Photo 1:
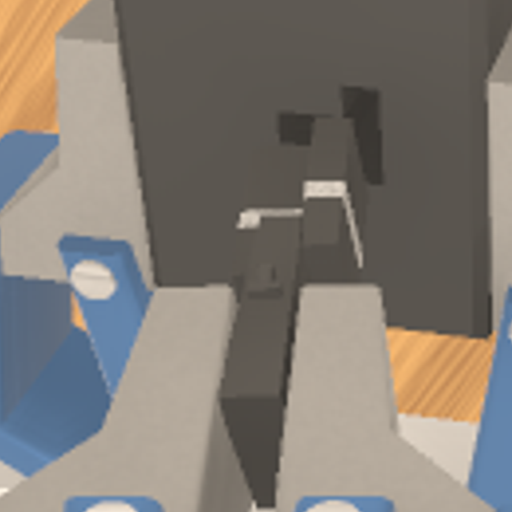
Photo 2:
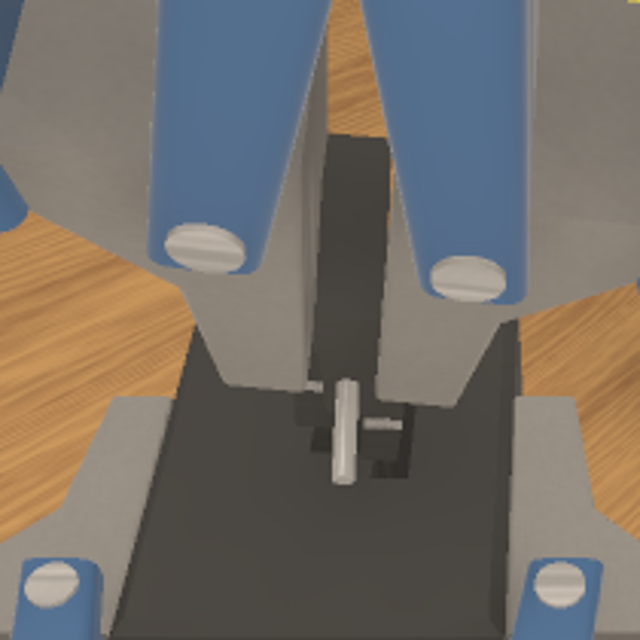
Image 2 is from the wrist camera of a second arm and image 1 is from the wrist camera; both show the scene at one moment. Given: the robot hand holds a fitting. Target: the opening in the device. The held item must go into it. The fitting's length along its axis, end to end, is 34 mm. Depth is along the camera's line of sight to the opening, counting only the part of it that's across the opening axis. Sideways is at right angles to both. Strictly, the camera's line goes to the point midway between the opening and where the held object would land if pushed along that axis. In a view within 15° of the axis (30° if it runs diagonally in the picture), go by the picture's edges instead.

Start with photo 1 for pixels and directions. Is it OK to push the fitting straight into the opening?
No. Tilt the fitting's rear end 18 degrees to the left and 9 degrees toward the viewer, pivoting on its tip. Roll it 3 degrees clockwise, as seen from its rear end. Shift the fitting 0.8 mm toward the viewer. Then guide it straight in.
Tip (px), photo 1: (307,156)
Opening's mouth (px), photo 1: (329,132)
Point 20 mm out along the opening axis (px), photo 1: (259,239)
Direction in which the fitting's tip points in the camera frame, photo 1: [-0.01, -0.80, 0.61]
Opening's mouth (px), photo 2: (362,439)
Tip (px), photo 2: (347,414)
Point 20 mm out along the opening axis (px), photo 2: (332,290)
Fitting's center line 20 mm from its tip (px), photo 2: (351,314)
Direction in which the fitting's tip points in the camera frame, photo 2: [-0.18, 0.39, 0.91]
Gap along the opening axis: 4.2 mm
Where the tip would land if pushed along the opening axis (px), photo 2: (353,443)
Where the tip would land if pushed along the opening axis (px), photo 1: (321,135)
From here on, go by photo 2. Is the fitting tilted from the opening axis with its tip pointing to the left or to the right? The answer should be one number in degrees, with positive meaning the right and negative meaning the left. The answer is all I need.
-6
